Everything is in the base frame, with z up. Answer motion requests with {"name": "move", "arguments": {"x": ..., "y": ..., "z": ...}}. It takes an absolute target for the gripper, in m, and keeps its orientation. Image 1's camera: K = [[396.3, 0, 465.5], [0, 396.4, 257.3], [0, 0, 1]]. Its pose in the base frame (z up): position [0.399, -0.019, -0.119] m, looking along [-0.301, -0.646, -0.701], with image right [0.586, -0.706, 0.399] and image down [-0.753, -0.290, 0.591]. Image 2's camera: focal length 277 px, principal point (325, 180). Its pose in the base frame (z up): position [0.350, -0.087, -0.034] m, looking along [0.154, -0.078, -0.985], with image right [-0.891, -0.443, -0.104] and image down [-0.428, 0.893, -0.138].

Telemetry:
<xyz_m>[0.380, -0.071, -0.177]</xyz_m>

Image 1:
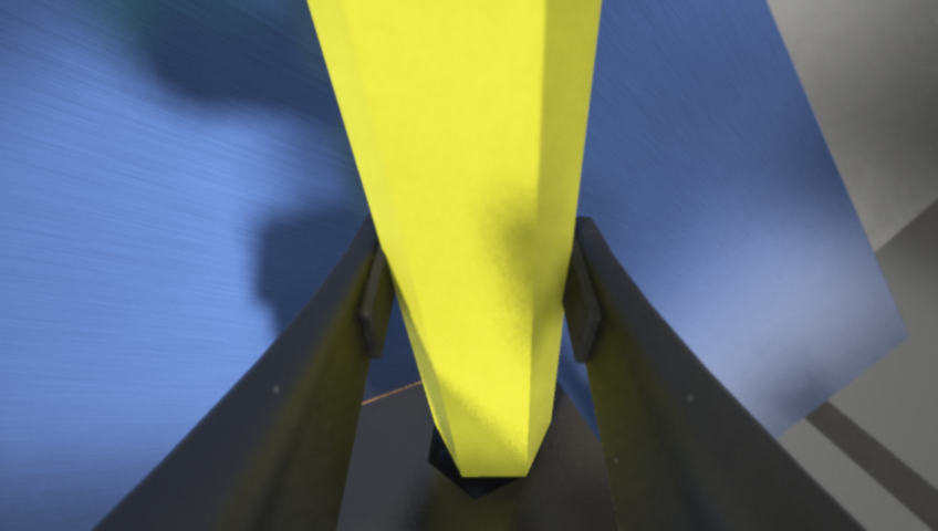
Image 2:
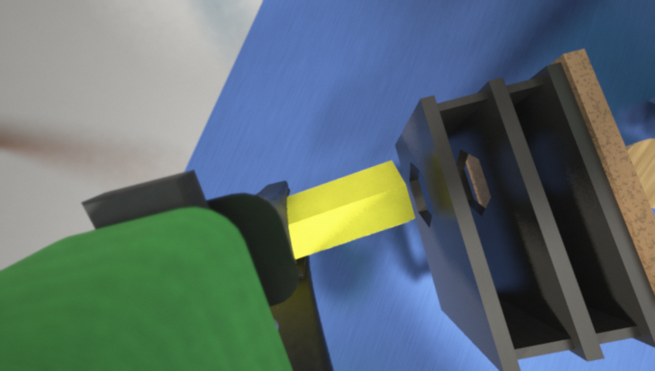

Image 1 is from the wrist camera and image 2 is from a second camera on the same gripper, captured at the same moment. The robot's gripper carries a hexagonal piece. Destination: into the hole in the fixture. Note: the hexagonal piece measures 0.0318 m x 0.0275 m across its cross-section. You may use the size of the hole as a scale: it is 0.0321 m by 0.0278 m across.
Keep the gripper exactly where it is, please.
{"name": "move", "arguments": {"x": 0.380, "y": -0.071, "z": -0.177}}
